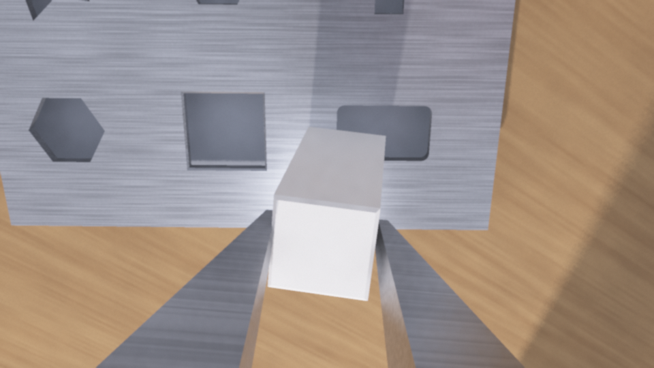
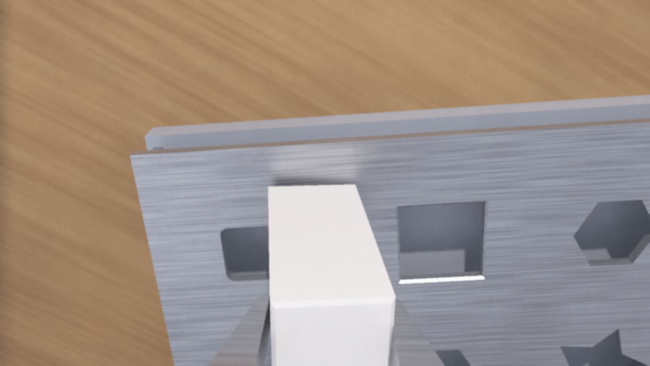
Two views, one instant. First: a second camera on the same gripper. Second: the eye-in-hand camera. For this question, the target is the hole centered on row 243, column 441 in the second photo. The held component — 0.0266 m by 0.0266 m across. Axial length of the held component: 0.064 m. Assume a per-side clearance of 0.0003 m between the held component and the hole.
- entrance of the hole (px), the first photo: (224, 132)
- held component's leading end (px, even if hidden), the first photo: (343, 166)
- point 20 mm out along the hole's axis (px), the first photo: (214, 150)
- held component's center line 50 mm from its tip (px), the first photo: (327, 227)
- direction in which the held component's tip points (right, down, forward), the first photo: [0.11, -0.36, 0.92]
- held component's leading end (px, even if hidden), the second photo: (311, 223)
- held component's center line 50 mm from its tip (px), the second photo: (326, 316)
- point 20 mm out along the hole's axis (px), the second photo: (453, 276)
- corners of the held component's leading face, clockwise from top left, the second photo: (271, 188), (351, 186), (349, 256), (273, 258)
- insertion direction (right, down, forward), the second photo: [0.02, -0.39, 0.92]
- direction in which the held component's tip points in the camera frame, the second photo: [-0.09, -0.39, 0.92]
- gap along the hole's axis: 2.7 mm
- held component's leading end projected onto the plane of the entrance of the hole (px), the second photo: (311, 219)
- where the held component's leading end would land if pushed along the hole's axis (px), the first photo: (343, 164)
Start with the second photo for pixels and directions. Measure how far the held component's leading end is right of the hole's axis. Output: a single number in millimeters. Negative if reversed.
-40.2
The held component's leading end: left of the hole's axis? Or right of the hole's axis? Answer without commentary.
left
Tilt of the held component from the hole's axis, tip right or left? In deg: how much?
left, 6°
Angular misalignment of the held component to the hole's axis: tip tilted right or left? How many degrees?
left, 6°
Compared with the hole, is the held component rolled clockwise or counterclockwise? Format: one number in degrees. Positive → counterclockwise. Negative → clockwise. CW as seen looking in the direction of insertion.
-5
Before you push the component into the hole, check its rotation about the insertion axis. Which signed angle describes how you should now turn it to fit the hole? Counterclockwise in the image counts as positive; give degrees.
+5°
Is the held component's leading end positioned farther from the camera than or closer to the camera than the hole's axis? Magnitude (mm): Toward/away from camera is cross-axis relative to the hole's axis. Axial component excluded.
closer, 14.9 mm
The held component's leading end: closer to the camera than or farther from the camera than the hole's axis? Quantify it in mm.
closer, 14.9 mm
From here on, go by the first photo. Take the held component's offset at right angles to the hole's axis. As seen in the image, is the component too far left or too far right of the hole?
Too far right
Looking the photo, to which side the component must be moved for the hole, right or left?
Left
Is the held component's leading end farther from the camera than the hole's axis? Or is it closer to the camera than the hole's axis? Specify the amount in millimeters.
farther, 1.9 mm
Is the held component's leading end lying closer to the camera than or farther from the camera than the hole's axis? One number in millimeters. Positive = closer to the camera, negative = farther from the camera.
-1.9
